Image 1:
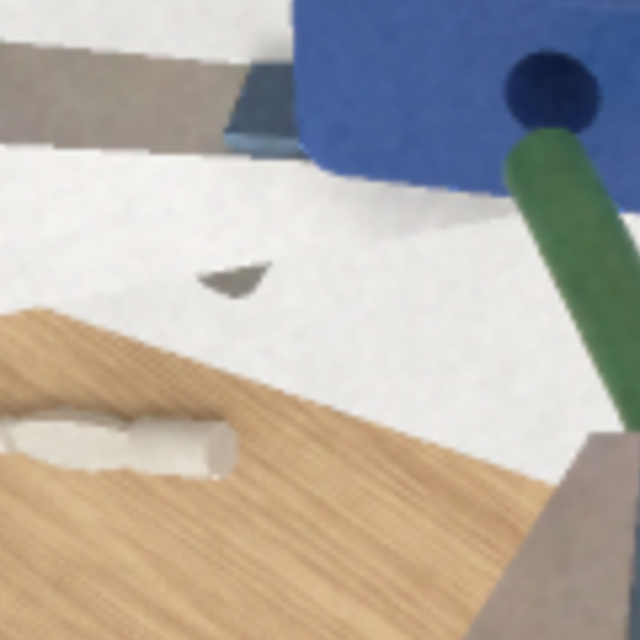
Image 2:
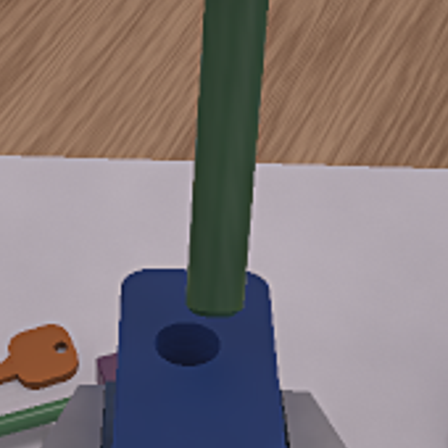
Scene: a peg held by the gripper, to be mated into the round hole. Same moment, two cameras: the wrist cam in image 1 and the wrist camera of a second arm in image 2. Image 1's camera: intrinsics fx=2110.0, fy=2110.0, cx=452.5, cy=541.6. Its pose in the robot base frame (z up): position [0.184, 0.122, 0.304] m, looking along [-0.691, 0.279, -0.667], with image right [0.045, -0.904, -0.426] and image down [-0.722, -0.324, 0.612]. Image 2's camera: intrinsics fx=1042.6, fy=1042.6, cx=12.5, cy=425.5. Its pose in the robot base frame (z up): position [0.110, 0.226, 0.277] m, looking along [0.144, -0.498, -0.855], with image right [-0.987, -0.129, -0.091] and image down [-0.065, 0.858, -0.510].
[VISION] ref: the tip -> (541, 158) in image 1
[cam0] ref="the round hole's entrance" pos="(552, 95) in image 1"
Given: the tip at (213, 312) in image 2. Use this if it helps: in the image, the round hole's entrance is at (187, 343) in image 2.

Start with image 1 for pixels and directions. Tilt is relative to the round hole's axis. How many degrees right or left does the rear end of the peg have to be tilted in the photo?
26.3° left.
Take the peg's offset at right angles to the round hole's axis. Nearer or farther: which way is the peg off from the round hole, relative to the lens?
Farther
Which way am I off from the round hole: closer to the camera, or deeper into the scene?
Deeper into the scene.
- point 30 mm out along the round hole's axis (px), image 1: (455, 371)
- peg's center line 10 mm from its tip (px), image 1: (586, 246)
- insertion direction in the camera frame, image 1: [0.22, -0.67, 0.71]
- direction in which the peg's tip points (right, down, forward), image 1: [-0.25, -0.67, 0.70]
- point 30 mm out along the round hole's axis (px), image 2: (210, 65)
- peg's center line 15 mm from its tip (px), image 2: (225, 155)
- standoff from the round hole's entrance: 4 mm
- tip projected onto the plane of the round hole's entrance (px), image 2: (210, 343)
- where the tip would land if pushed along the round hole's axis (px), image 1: (552, 125)
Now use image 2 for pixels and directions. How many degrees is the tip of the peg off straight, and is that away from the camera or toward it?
27.0°, toward the camera
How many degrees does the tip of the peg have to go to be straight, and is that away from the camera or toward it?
27.0°, away from the camera
